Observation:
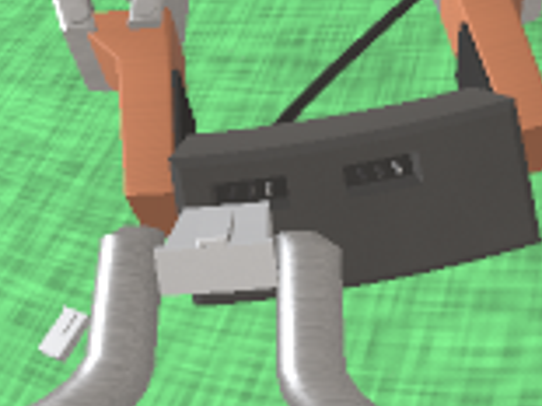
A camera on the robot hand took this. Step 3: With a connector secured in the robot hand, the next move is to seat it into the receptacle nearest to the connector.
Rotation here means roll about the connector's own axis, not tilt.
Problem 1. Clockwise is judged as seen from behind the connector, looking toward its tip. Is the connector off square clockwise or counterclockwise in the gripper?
counterclockwise
